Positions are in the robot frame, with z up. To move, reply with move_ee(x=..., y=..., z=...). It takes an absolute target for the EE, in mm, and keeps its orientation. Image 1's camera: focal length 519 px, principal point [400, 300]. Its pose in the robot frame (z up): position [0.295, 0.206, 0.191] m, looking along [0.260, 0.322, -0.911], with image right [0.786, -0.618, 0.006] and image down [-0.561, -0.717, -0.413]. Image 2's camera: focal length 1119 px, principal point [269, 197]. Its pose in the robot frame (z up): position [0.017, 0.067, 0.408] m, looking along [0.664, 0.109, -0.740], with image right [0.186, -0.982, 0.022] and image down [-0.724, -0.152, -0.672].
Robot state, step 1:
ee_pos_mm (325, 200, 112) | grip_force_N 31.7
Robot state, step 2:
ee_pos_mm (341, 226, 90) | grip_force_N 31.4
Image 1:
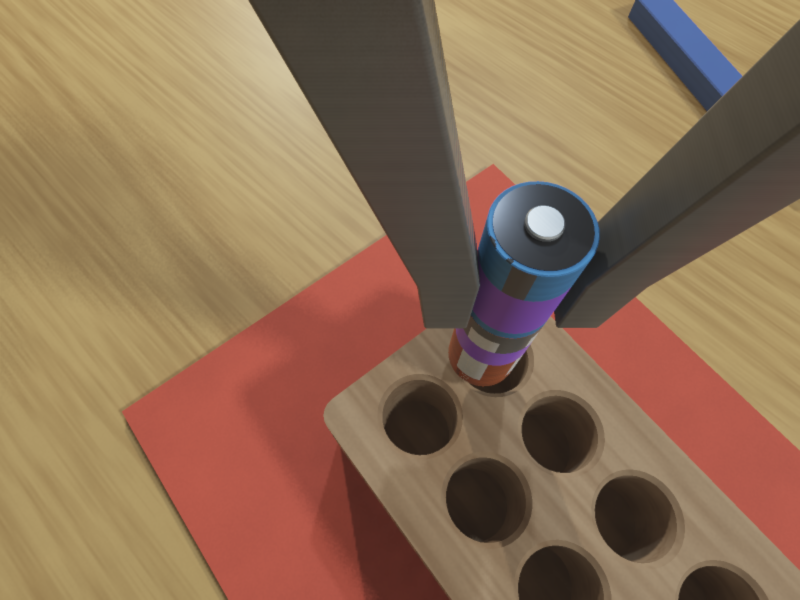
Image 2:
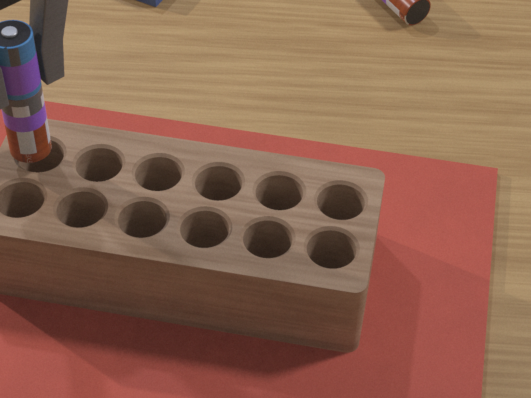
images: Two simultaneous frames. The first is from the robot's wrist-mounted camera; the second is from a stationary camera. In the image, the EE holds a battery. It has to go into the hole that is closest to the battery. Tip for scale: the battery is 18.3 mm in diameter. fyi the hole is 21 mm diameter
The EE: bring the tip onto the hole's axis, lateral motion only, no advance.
move_ee(x=346, y=224, z=90)
